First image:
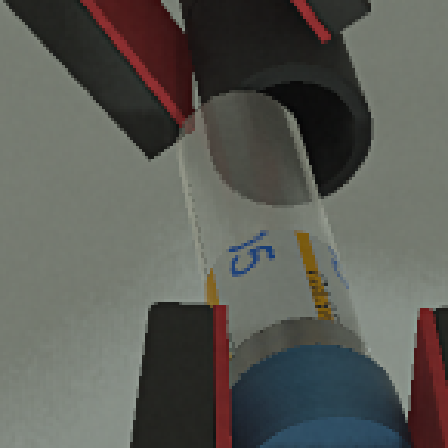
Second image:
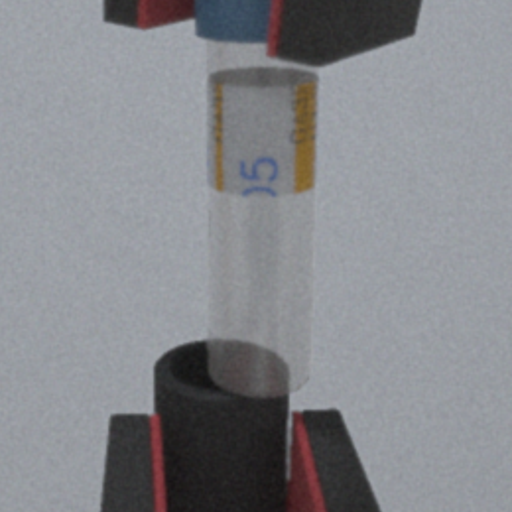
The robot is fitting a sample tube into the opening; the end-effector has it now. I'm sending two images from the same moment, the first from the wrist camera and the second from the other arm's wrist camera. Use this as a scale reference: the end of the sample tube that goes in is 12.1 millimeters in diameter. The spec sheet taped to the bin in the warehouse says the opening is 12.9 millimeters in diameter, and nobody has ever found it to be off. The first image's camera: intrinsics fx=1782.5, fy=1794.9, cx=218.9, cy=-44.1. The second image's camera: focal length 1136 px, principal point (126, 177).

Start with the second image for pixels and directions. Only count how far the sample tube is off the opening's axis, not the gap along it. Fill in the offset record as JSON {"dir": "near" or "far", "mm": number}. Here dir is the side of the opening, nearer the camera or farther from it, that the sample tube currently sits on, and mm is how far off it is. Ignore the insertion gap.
{"dir": "near", "mm": 3}
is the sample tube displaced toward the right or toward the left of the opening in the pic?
toward the right
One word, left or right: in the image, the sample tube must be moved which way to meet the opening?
left
